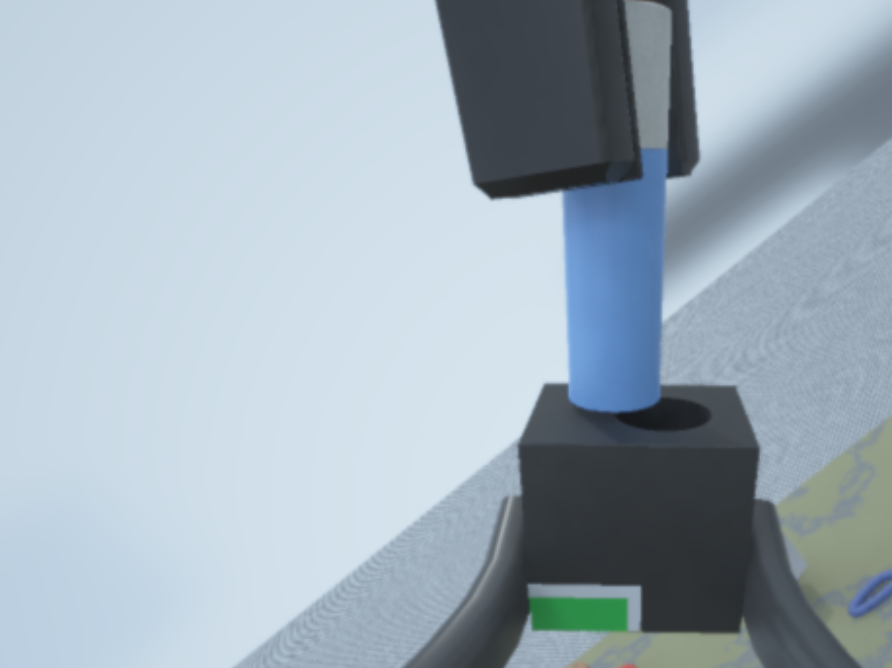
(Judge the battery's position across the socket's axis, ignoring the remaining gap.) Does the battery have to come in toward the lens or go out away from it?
in

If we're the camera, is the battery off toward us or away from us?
away from us

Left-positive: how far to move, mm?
-8 mm

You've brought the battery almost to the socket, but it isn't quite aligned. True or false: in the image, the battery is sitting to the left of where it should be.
True

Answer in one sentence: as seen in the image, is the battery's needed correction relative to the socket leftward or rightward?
Its needed correction is rightward.
